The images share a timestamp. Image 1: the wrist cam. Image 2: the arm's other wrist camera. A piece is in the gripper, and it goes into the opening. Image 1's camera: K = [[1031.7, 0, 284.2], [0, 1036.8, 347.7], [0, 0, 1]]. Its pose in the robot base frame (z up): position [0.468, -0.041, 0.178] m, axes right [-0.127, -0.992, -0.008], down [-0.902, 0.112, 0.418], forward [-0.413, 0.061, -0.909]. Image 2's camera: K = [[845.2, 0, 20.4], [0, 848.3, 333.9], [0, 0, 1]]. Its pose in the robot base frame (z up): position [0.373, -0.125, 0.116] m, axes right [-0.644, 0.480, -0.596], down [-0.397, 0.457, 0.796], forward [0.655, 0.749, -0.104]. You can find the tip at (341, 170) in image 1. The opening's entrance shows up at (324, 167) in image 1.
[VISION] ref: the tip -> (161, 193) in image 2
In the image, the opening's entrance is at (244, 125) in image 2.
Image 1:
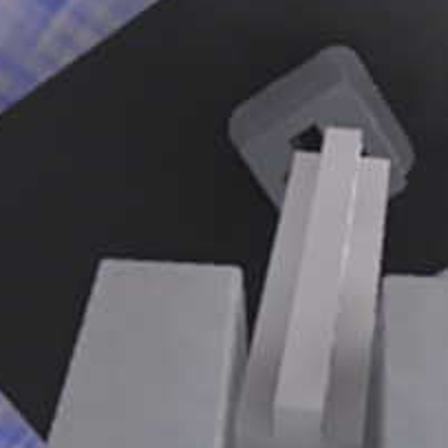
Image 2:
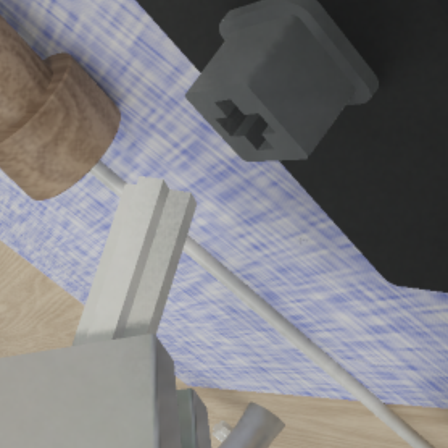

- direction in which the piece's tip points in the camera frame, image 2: [0.32, -0.93, 0.16]
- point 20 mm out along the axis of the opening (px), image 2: (156, 245)
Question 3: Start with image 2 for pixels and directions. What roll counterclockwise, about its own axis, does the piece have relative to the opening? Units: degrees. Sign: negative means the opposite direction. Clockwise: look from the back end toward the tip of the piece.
-36
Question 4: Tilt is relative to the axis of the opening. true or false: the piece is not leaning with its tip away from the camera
false
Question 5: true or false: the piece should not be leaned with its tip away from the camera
true
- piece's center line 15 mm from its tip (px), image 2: (126, 300)
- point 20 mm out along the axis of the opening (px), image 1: (329, 222)
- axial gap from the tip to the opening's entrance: 0.0138 m
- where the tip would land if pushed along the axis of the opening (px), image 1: (336, 137)
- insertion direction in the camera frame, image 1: [0.01, -0.42, 0.91]
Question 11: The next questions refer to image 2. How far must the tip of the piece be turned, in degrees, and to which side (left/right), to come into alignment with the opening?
18 degrees, right
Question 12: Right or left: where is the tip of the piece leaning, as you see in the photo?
left
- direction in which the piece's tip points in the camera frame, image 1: [0.13, -0.66, 0.74]
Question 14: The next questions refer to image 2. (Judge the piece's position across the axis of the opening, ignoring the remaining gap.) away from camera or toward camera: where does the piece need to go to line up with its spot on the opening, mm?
toward camera, 0.6 mm
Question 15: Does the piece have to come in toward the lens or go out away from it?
in
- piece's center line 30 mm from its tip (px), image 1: (308, 380)
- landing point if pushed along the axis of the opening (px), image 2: (221, 111)
